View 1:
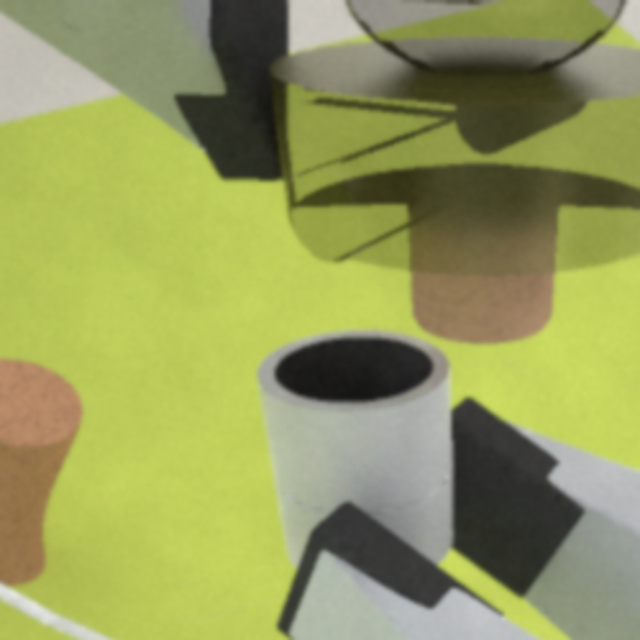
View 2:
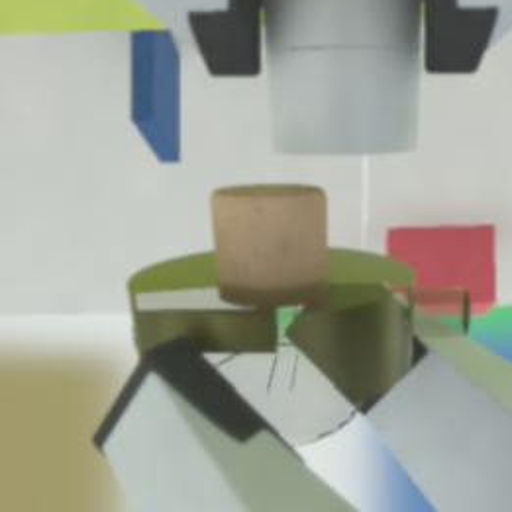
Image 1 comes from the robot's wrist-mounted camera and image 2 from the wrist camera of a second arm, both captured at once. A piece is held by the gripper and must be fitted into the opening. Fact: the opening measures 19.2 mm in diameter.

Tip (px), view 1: x=482, y=317
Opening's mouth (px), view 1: x=354, y=367
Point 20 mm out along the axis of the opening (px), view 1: x=338, y=187
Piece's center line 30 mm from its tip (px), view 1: x=485, y=16
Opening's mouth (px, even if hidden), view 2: x=343, y=149
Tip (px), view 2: x=268, y=190
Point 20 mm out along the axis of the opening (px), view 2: x=344, y=275
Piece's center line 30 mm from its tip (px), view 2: x=278, y=381
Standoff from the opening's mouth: 4.5 mm
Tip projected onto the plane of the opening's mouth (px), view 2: x=266, y=156
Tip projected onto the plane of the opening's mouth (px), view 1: x=481, y=353
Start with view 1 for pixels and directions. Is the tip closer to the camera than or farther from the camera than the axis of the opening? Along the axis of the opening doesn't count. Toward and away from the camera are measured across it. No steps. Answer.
Farther
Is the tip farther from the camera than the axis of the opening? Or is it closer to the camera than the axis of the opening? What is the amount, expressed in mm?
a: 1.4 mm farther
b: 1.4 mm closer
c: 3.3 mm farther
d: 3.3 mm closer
c
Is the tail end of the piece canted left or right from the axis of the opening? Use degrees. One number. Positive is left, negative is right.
0.0
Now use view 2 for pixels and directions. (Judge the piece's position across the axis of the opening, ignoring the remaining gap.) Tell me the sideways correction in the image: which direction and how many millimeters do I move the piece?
Right, 11.5 mm
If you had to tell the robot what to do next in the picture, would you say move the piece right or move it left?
I'd say move it right.
